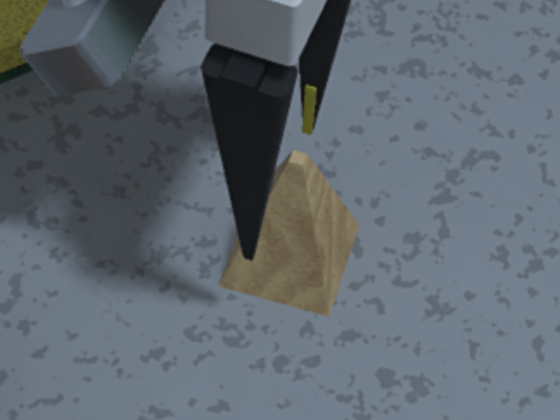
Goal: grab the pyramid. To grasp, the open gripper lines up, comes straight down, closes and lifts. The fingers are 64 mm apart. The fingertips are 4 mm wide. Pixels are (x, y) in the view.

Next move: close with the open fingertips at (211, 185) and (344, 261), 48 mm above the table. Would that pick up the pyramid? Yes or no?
No
